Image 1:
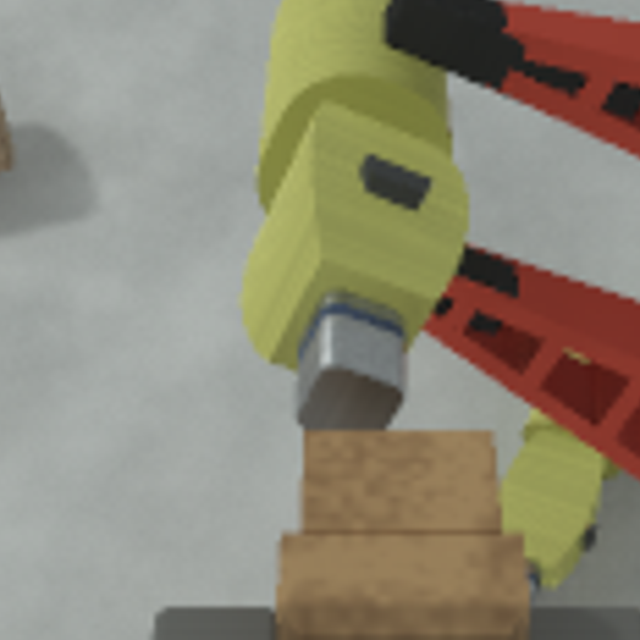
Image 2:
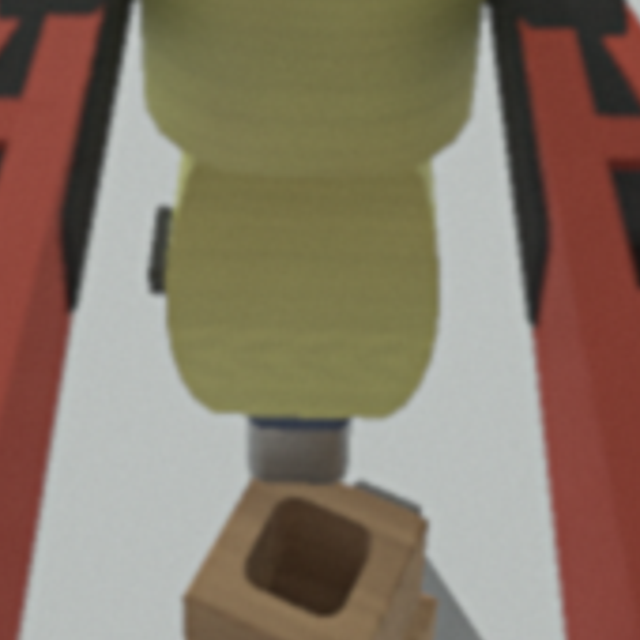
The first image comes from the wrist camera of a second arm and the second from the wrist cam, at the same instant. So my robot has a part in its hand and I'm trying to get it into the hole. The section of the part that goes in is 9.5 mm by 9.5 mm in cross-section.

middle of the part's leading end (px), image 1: (350, 408)
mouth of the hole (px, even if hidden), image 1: (397, 496)
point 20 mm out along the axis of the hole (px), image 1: (395, 369)
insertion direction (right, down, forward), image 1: [0.00, 0.68, -0.73]
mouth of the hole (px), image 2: (308, 555)
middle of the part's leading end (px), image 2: (298, 442)
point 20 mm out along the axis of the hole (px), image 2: (313, 423)
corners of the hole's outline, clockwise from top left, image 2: (283, 489), (381, 532), (336, 626), (234, 578)
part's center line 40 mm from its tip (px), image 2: (307, 129)
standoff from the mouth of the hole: 9.3 mm
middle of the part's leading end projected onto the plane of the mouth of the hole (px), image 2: (297, 500)
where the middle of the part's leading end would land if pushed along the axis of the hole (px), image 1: (349, 469)
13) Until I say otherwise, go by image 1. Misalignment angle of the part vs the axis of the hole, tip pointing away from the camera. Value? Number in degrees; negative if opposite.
0
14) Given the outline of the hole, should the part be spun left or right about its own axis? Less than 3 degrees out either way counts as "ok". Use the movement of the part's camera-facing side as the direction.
left
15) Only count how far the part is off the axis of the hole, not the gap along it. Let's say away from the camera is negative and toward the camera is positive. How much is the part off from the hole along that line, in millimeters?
+3.5 mm
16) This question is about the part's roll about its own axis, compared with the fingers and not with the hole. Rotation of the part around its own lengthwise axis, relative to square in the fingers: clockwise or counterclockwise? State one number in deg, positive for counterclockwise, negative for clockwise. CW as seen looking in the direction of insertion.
0
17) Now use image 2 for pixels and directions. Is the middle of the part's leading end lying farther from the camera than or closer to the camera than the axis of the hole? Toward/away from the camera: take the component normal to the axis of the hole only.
farther
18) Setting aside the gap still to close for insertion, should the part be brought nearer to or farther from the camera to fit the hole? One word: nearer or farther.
nearer
